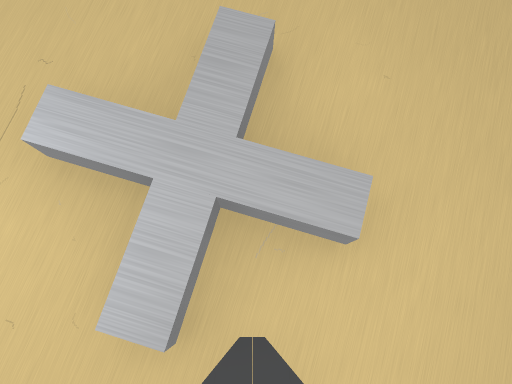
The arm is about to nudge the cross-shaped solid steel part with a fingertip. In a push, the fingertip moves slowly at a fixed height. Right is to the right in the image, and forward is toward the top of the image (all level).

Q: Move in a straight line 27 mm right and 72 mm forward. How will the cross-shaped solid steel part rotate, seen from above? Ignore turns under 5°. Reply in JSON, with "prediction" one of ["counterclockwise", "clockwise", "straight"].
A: {"prediction": "counterclockwise"}

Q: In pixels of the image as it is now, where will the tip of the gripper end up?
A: (317, 164)
